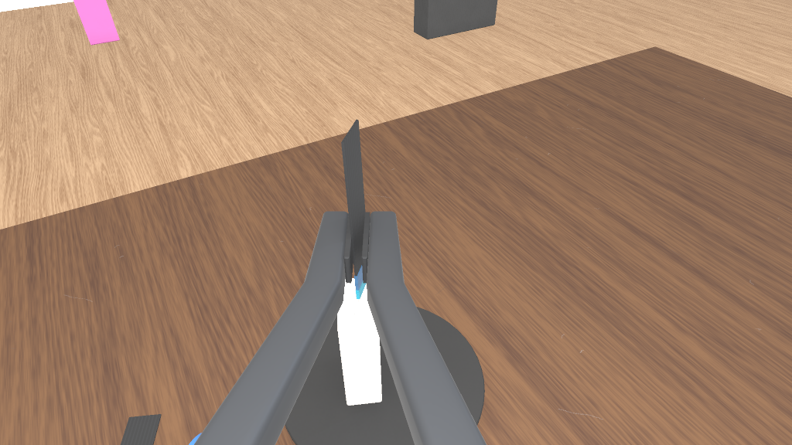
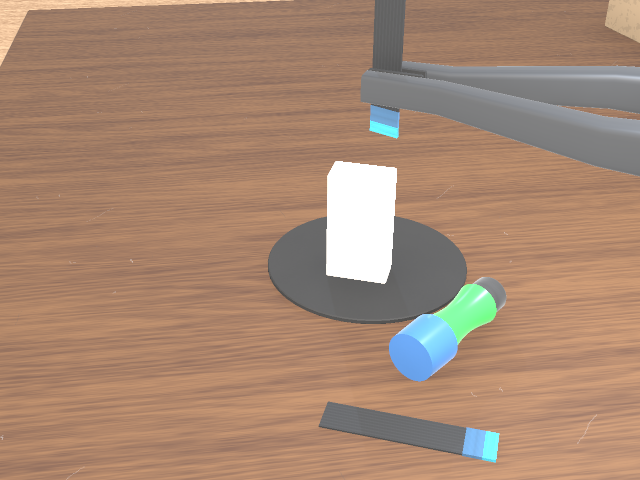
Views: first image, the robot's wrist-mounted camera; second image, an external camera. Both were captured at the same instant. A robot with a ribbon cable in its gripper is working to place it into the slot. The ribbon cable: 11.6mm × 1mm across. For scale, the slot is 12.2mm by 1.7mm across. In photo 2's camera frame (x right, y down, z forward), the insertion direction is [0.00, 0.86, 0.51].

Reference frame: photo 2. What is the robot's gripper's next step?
Roll the ribbon cable 21° counterclockwise, as seen from its top. Move the ribbon cable 7 mm left and 1 mm toward the camera. Then push it straight in.
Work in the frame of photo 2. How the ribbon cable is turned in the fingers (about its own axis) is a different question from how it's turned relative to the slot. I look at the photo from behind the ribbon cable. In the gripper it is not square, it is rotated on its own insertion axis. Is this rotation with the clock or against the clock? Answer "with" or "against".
with
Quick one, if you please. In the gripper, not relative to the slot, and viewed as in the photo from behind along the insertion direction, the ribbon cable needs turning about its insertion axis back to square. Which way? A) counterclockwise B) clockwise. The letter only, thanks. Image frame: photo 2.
A
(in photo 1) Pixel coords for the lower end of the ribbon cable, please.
(363, 285)
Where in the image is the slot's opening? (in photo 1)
(356, 302)
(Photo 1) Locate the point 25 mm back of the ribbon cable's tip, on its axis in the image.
(358, 224)
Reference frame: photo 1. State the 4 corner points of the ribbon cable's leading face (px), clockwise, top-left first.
(367, 272), (370, 273), (359, 299), (356, 298)
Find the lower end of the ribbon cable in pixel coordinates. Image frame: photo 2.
(383, 133)
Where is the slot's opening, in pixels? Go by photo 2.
(362, 171)
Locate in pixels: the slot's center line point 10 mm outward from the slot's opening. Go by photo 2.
(363, 147)
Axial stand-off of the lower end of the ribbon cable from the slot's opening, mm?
15 mm
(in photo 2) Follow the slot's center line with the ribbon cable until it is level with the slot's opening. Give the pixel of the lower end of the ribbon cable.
(381, 170)
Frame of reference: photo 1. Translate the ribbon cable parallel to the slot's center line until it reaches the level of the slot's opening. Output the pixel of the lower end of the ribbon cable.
(365, 316)
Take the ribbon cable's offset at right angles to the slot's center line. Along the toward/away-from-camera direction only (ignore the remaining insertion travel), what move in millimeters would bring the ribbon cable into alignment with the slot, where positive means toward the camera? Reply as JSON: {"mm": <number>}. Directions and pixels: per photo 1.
{"mm": -7}
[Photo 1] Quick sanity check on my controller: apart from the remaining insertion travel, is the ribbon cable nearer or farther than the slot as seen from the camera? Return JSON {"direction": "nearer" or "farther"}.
{"direction": "nearer"}
